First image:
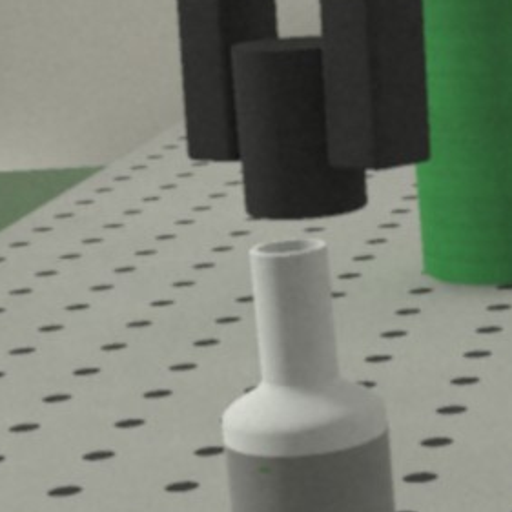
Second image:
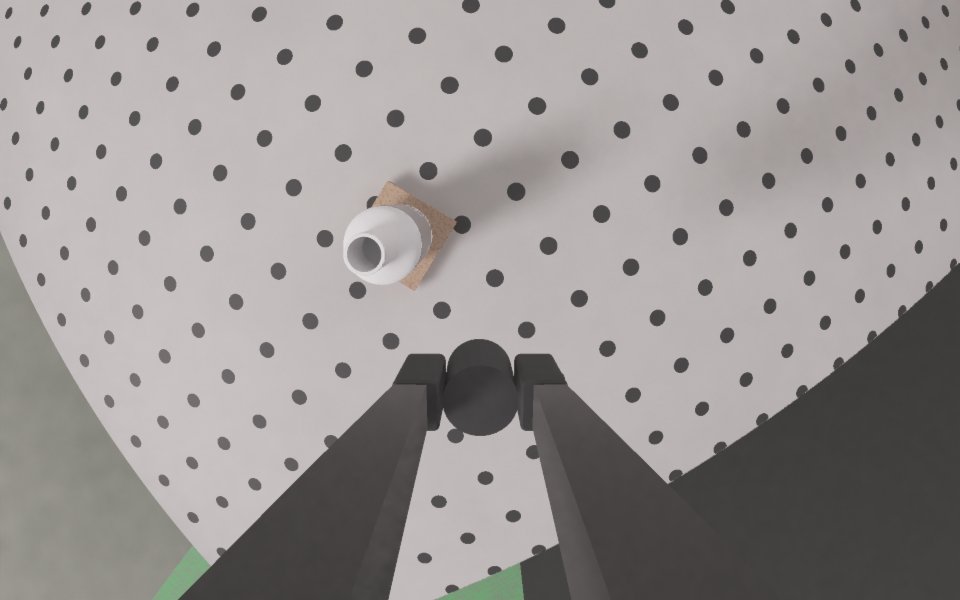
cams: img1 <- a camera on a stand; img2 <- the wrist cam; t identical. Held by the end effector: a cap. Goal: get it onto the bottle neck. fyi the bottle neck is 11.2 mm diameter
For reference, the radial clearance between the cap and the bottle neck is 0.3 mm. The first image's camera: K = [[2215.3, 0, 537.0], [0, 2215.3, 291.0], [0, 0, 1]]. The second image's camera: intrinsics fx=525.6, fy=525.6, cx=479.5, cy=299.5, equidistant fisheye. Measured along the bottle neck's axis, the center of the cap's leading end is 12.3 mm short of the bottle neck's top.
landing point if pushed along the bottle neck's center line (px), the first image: (315, 303)
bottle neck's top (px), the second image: (364, 254)
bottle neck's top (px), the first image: (288, 246)
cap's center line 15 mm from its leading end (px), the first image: (297, 90)
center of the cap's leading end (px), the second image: (479, 369)

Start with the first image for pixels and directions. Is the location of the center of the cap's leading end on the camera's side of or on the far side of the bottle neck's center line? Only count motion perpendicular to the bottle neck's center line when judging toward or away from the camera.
camera's side

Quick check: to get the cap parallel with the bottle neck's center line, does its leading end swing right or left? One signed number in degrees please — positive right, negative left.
1

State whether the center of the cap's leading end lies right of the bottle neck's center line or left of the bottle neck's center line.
right

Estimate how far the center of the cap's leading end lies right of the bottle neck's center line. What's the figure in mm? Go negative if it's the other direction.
2.9
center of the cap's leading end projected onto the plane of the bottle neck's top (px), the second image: (479, 354)
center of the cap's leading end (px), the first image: (307, 208)
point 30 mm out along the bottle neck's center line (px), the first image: (268, 38)
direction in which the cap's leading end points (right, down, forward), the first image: [0.06, 0.97, 0.22]

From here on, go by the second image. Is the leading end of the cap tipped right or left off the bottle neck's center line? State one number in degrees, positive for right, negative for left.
-1
